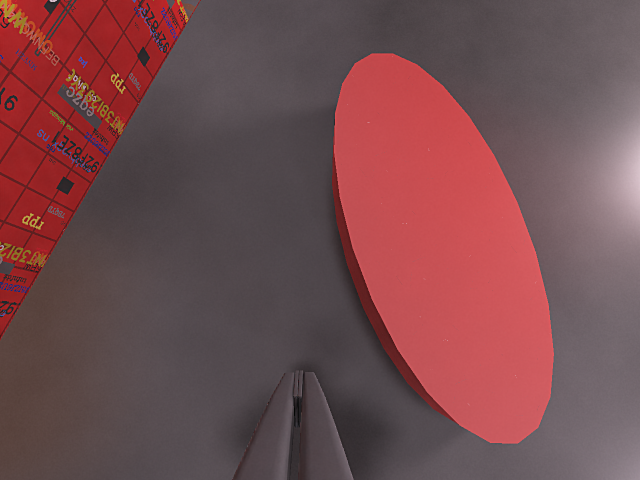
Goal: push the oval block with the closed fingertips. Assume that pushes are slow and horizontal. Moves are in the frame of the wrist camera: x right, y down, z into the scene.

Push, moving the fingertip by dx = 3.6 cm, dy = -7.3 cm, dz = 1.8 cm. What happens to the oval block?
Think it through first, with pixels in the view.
The push goes from (299, 385) to (378, 218).
In the view, it goes mostly up.
The center of mass is at (424, 235). Projected to the push's height, it's at (430, 230).
The push's line passes left of the center of mass.
Pushing up, left of the center of mass, turns it clockwise.
Answer: It slides, and turns clockwise by about 10° (seen from above).
